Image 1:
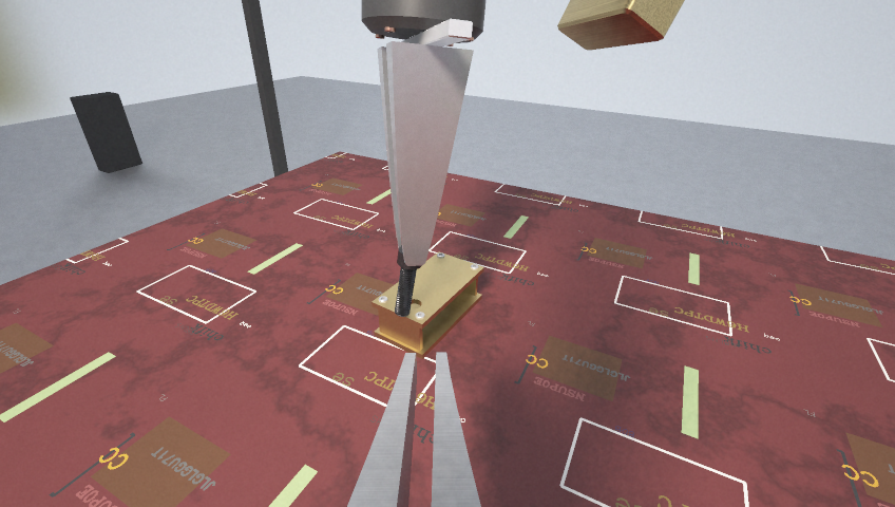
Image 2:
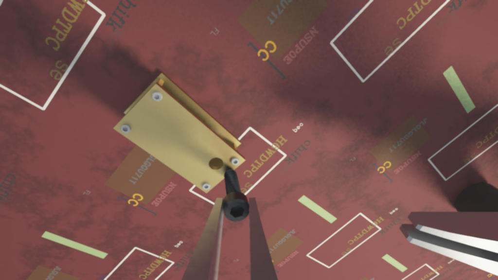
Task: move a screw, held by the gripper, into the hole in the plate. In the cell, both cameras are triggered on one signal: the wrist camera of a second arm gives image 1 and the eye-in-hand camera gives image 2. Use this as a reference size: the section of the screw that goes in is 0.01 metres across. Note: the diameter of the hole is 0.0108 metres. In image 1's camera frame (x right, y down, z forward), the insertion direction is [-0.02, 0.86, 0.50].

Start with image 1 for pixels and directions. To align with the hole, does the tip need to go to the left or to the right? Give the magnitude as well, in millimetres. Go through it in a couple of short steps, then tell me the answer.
Tip at [402, 312], hole at [413, 303]
Gap along the axis ≈ 2.3 mm
Pushed straight in, it lands at [402, 315]
Its miss has a component of 11.9 px to the left
Scale that way ≈ 1.53 px/mm
Offset = 11.9 / 1.53 = 7.8 mm
Final answer: 7.8 mm right
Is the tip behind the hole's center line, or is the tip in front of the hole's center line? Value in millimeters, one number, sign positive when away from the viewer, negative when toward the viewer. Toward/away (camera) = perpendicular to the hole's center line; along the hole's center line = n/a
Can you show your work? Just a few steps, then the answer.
Image 1: tip at [402, 312], hole at [413, 303]
Image 2: tip at [230, 174], hole at [216, 163]
Let g be the gap along the axis, d the offset away from image 1's camera, and s the offset to the right in image 1
s ≈ -7.8 mm
In image 1 it looks -5.2 mm out along the axis: 0.8 g + 0.6 d + 0.01 s = -5.2
In image 2 it looks 10.0 mm across the axis (right is positive): -0.98 d + 0.18 s = 10.0
Solving: g = 2.3 mm, d = -11.6 mm
Final answer: -11.6
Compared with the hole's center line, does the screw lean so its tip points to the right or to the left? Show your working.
Tip at [402, 312]
30 mm back along its center line: [408, 272]
If it were straight, that would be at [400, 273]
The difference has a component of 7.6 px to the right
At about 1.65 px/mm, that's 7.6 / 1.65 = 4.6 mm
Its back end leans asin(4.6 / 30) = 9° that way, so its tip points to the left
Final answer: left
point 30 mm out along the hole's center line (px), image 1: [412, 265]
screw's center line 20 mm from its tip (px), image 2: [232, 188]
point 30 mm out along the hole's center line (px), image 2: [218, 190]
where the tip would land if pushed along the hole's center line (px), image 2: [230, 173]
